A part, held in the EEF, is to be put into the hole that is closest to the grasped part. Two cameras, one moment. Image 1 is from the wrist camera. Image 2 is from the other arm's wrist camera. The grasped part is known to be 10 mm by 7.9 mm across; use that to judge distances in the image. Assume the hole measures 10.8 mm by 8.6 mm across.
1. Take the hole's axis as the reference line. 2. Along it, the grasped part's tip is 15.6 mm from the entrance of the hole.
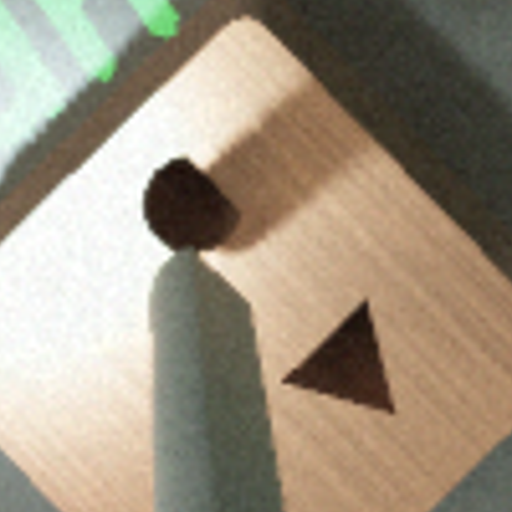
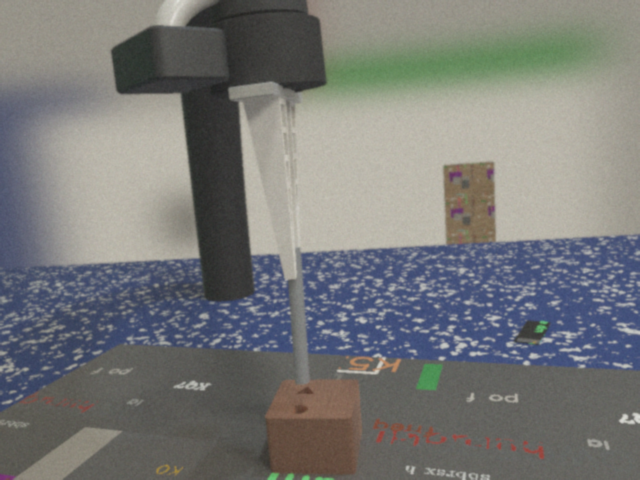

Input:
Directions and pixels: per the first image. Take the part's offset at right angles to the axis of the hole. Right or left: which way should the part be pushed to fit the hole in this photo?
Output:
It should be pushed to the left.
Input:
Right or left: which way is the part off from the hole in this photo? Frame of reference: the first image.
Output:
It's off to the right.
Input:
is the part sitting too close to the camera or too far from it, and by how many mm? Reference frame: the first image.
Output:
too far from the camera, 4.3 mm
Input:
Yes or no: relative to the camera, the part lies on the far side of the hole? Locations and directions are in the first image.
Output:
Yes
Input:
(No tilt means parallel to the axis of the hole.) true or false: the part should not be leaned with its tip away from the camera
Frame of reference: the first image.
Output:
false
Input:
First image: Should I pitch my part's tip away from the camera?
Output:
Yes.
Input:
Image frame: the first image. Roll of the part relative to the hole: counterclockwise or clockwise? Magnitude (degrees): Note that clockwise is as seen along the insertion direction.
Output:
1° counterclockwise
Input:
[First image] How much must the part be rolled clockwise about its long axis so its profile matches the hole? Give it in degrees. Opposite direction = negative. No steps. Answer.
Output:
1
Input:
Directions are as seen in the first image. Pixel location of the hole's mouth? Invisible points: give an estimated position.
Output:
(192, 204)
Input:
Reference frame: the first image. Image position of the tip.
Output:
(200, 295)
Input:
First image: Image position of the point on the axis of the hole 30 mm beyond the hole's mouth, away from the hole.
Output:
(177, 299)
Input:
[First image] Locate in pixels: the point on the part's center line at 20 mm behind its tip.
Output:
(209, 390)
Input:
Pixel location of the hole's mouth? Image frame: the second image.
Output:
(298, 409)
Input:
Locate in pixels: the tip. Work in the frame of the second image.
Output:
(301, 381)
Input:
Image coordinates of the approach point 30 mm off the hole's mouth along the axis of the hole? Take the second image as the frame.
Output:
(294, 361)
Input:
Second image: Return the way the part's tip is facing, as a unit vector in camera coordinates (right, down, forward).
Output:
[0.07, 0.99, 0.08]
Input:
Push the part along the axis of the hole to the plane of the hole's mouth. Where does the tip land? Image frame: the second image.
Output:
(303, 405)
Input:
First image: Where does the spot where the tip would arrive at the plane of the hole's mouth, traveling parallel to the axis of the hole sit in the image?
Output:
(206, 246)
